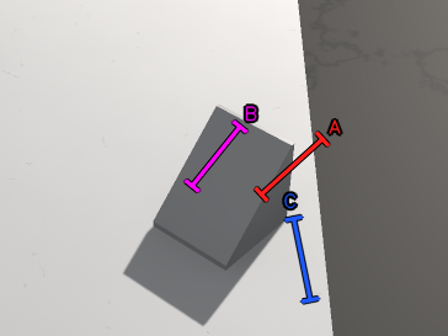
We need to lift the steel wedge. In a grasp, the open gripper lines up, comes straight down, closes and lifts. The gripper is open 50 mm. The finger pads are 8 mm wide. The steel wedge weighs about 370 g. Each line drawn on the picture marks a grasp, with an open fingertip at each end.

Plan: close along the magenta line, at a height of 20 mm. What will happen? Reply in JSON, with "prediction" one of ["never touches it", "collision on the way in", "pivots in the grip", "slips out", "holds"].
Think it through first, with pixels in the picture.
Open fingertips: (192, 185) and (239, 126)
Way in: clear.
The fingers overlap it by 25 mm from their tips.
Width at the pads: 28 mm
Once gripped, the pads press on it about 25° from head-on.
Weight: about 370 g
Center of mass: (230, 190), 19 mm horizontally from the middle of where it's gripped
That's more twist than the pads can resist.
Answer: {"prediction": "pivots in the grip"}
